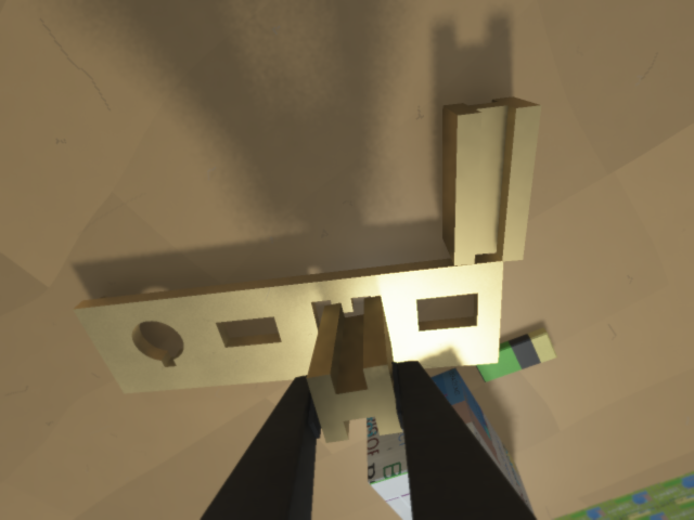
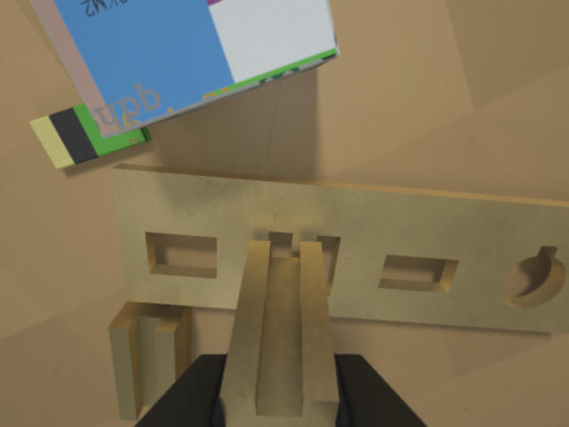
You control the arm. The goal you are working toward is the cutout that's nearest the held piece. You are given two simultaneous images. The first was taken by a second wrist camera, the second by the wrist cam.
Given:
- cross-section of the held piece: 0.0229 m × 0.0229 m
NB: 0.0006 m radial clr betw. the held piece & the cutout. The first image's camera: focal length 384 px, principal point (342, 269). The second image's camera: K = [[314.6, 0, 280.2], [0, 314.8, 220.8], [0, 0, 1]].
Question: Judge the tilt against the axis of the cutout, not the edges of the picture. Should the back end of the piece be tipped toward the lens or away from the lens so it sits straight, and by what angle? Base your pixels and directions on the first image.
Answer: Away from the lens, 11°
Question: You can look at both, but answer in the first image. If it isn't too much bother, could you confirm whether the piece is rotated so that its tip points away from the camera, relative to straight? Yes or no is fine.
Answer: Yes
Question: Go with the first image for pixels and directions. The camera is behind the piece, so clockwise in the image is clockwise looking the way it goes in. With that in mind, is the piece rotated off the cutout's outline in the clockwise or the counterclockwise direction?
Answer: It's rotated off in the counterclockwise direction.
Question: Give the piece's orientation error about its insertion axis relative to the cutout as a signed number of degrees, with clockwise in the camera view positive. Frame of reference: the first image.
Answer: -5°
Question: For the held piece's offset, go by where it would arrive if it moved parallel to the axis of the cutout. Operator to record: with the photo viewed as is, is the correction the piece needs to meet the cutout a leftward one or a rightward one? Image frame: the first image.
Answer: Leftward
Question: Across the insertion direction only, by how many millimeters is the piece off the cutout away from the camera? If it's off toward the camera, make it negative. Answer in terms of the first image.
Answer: -0.9 mm
